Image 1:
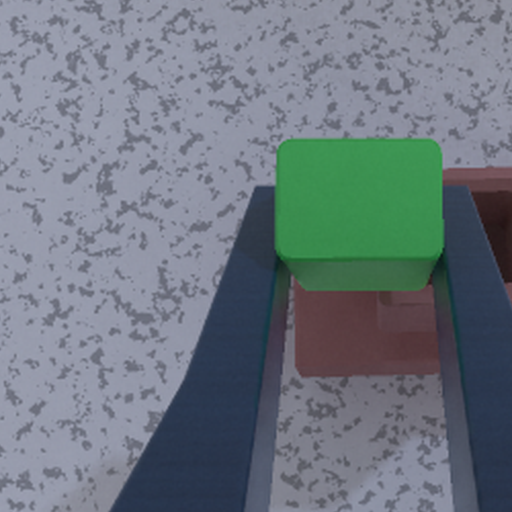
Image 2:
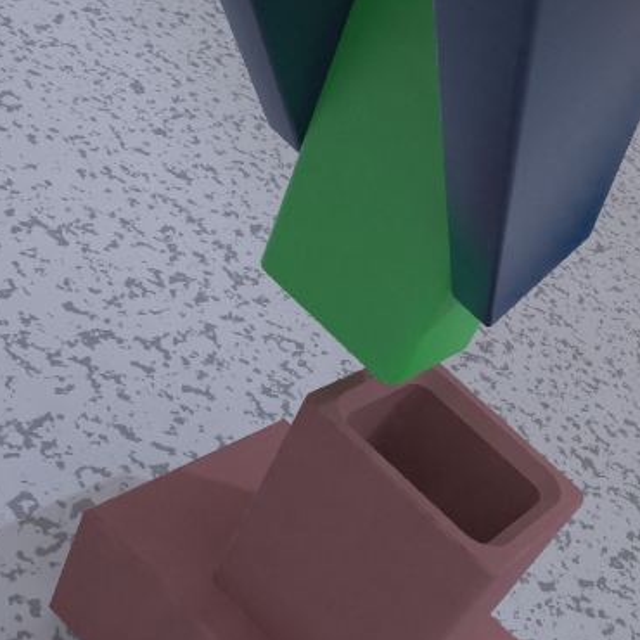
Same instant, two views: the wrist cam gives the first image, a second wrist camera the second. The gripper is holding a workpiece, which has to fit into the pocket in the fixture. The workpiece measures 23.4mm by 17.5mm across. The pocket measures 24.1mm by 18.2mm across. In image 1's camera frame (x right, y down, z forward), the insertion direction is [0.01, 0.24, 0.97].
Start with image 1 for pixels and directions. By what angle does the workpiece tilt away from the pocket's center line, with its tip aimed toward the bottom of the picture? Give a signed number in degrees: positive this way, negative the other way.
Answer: -5

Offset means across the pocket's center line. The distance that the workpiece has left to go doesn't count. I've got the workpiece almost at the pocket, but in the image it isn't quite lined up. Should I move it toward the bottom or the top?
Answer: top

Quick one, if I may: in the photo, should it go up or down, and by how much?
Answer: Up, 3 mm

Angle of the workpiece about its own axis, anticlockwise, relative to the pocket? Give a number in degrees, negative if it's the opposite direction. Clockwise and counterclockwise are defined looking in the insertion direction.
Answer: -1
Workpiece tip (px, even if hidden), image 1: [363, 243]
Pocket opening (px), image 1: [460, 235]
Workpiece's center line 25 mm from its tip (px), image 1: [361, 225]
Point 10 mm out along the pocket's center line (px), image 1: [464, 223]
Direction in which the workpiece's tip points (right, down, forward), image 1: [0.01, 0.15, 0.99]
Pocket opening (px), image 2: [453, 448]
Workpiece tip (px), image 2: [365, 306]
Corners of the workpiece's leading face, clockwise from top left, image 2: [257, 265], [346, 235], [467, 345], [387, 387]
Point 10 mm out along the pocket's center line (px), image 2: [491, 392]
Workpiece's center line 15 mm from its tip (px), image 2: [411, 208]
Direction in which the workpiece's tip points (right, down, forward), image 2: [-0.40, 0.61, 0.68]
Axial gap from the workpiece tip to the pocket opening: 9 mm
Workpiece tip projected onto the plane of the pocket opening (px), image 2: [337, 360]
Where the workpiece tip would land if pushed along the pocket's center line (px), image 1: [363, 253]
